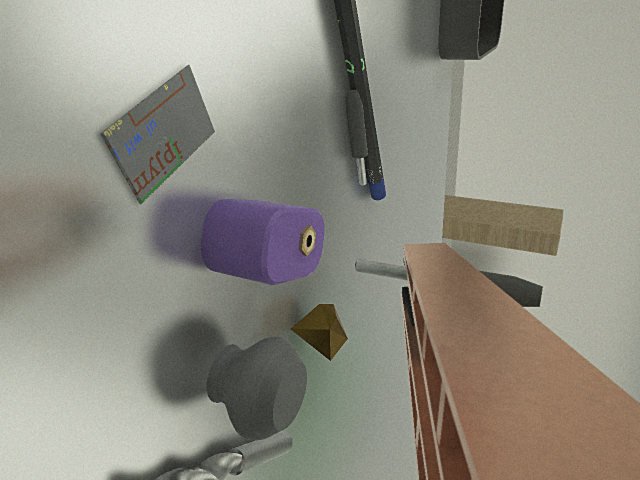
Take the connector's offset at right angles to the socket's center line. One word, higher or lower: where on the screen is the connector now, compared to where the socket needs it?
lower
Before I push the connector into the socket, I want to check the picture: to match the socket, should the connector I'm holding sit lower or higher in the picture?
higher
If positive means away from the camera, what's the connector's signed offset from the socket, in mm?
-9 mm
